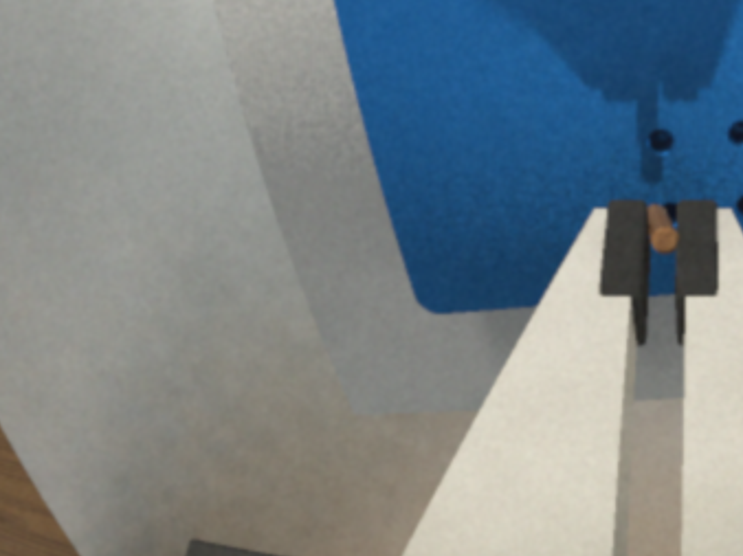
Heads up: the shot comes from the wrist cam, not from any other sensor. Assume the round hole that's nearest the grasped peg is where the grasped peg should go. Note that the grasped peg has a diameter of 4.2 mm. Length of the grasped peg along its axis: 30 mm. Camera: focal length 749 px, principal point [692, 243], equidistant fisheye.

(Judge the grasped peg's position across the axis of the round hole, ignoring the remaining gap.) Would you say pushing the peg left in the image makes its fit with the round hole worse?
Yes

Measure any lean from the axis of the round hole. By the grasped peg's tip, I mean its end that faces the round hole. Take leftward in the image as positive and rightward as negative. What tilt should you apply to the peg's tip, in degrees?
-4°

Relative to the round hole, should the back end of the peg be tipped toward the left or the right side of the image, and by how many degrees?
Toward the left side, 4 degrees

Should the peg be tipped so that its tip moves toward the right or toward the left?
Its tip should move toward the right.

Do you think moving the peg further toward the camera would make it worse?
Yes

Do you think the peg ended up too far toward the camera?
Yes

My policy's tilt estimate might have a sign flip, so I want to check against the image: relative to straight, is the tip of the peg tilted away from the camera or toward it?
The tip is tilted away from the camera.

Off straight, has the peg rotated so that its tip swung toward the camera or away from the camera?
Away from the camera

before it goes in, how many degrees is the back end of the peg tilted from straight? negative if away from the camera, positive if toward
+18°
